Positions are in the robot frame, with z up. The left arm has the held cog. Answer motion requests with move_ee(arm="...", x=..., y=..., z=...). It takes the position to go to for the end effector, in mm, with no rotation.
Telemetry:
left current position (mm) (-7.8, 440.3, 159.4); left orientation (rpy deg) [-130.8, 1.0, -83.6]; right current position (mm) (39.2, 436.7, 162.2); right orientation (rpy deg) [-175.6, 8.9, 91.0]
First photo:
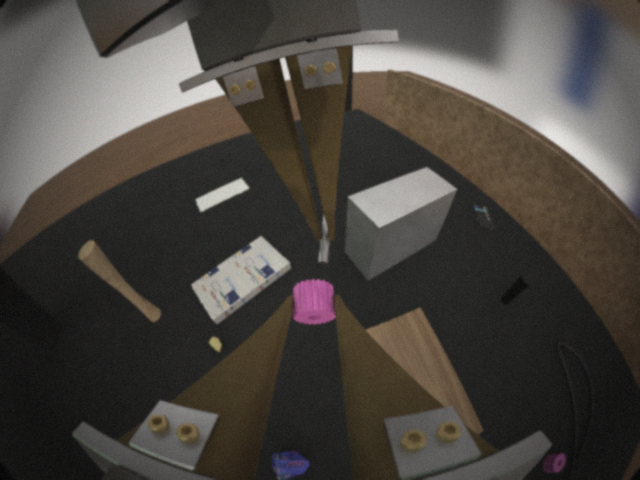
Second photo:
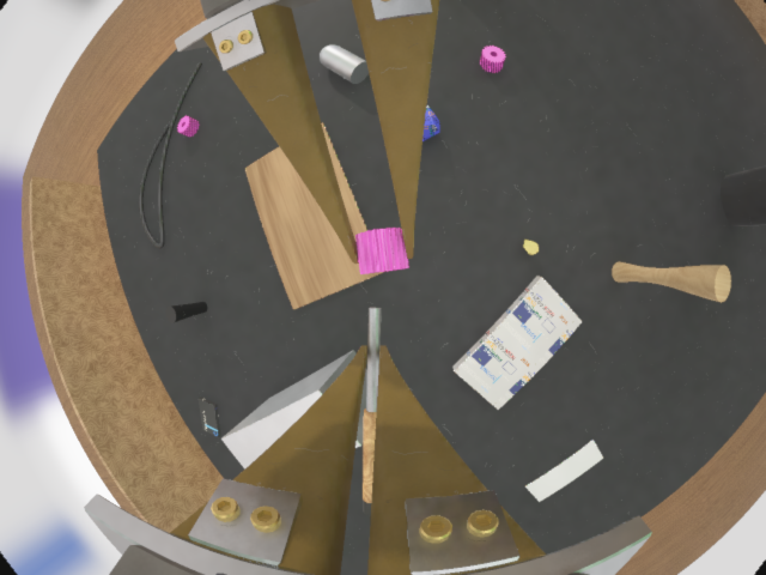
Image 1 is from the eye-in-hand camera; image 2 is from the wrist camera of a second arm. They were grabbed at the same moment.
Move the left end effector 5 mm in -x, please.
move_ee(arm="left", x=-12.8, y=440.3, z=159.4)
